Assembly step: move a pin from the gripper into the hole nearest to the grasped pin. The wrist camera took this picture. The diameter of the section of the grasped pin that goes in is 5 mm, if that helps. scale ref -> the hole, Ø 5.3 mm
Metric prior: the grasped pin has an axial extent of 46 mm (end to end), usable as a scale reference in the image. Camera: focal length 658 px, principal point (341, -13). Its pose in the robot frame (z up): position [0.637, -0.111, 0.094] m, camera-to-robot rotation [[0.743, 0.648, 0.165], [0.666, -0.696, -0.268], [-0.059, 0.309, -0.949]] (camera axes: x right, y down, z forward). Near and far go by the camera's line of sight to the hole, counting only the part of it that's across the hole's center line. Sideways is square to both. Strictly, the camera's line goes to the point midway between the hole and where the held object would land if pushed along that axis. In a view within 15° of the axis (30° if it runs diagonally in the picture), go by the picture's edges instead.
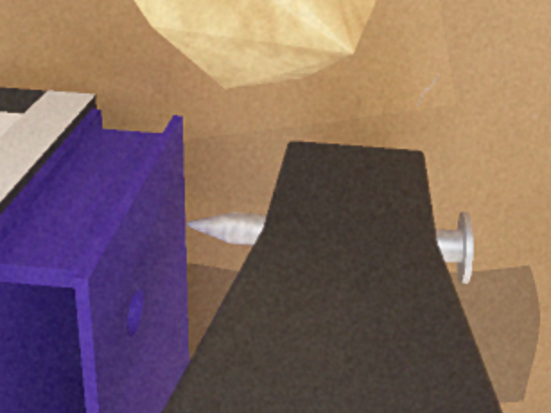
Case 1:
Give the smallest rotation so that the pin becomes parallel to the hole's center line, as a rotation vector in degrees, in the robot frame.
[0, 0, 0]

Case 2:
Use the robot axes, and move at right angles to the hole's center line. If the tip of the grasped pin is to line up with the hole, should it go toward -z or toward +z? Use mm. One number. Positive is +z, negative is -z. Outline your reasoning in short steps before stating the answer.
Move toward the bottom of the picture ≈ 13.8 mm, along [0.46, -0.58, 0.67]
Move further from the camera ≈ 1.2 mm, along [0.42, -0.52, -0.74]
z: 13.8 × 0.67 + 1.2 × -0.74 = 8.4 mm
Answer: 8.4

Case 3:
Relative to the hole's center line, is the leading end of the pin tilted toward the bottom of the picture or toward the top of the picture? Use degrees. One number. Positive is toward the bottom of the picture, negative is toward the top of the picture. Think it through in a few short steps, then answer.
Leading end at (188, 223)
30 mm back along its center line: (367, 238)
If it were straight, that would be at (367, 238)
The difference has a component of 0.0 px toward the bottom of the picture
At about 6.46 px/mm, that's 0.0 / 6.46 = 0.0 mm
Its back end leans asin(0.0 / 30) = 0° that way
Answer: 0

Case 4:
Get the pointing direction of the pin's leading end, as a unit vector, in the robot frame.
[-0.78, -0.63, 0.00]

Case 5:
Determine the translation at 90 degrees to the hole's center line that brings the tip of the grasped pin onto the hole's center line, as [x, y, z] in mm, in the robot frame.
[6.9, -8.6, 8.4]

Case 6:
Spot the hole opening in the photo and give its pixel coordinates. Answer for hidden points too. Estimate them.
(135, 311)

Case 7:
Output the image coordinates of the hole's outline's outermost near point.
(130, 312)

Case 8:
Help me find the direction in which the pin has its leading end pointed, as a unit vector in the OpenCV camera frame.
[-1.00, -0.07, 0.04]

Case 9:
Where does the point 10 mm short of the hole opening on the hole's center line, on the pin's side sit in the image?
(196, 317)

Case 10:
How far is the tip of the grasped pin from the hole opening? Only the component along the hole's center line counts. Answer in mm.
6.5 mm

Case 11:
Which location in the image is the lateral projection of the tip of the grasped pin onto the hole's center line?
(174, 315)

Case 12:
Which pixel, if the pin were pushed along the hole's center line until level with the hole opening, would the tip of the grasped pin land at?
(150, 220)
